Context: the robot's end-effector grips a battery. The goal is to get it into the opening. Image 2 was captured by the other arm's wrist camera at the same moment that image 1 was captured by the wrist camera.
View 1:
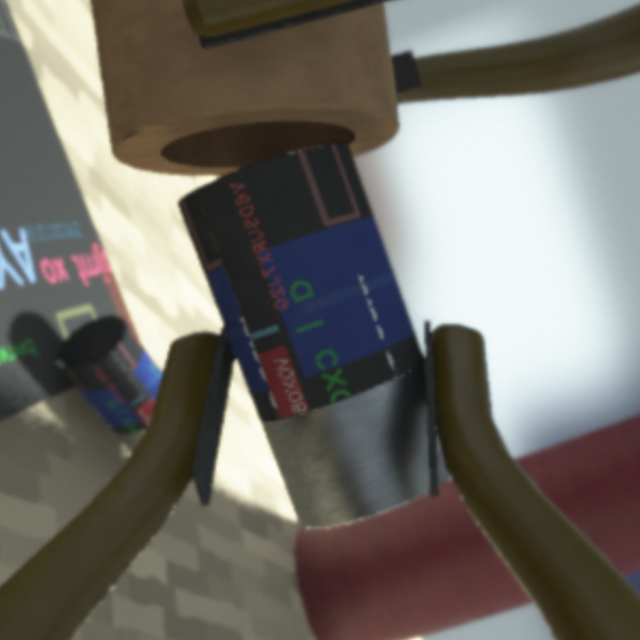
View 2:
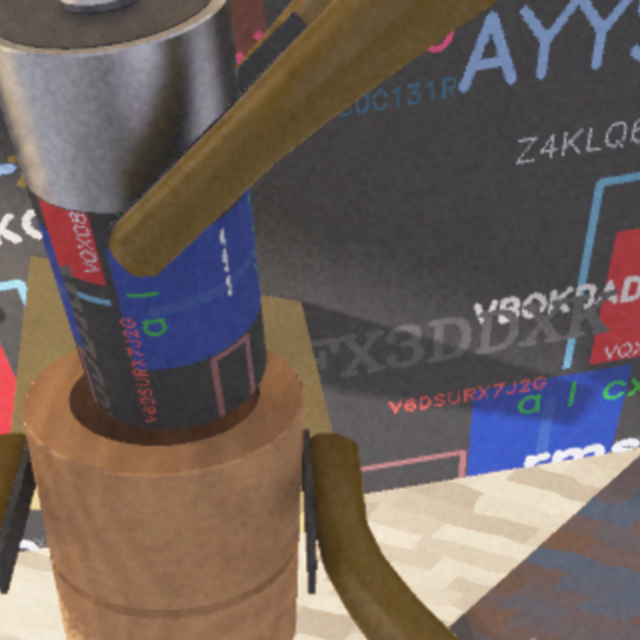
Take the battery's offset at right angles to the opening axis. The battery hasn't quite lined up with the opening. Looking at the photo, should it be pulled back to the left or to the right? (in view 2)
It should be pulled back to the left.

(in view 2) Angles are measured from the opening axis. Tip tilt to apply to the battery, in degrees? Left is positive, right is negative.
+6°

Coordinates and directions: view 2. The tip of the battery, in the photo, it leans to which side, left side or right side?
right

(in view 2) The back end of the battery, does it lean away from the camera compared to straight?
No

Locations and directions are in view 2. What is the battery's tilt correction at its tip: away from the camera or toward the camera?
The tip needs 12° toward the camera.
